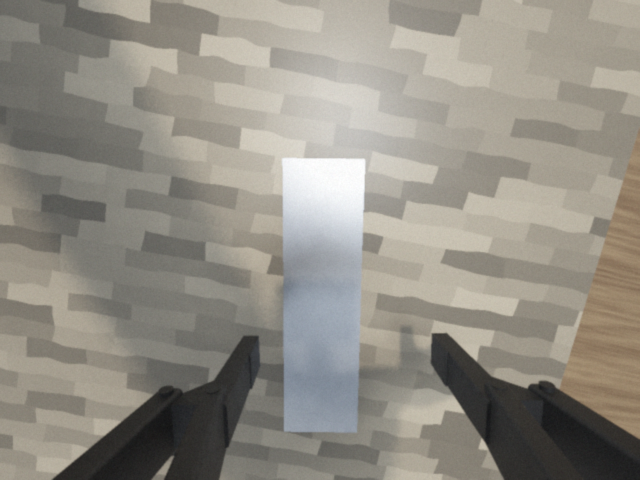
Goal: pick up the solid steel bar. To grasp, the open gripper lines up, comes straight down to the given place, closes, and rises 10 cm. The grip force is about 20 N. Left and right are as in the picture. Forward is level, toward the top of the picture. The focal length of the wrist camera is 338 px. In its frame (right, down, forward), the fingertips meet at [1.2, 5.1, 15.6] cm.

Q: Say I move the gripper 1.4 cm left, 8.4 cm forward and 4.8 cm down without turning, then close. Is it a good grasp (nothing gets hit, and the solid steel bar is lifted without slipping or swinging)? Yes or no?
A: No

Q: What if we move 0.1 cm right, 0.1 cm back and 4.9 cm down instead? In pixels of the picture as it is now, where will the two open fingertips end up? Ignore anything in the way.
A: [276, 314] and [406, 312]
